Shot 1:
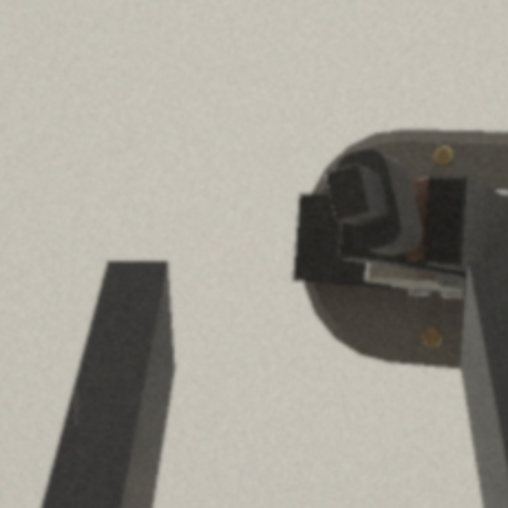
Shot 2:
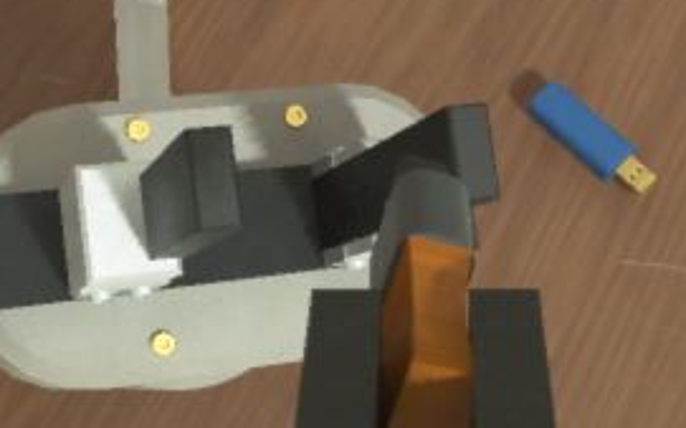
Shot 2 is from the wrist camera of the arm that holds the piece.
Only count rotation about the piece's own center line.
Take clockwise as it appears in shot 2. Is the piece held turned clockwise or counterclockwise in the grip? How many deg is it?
Clockwise, 17.2°
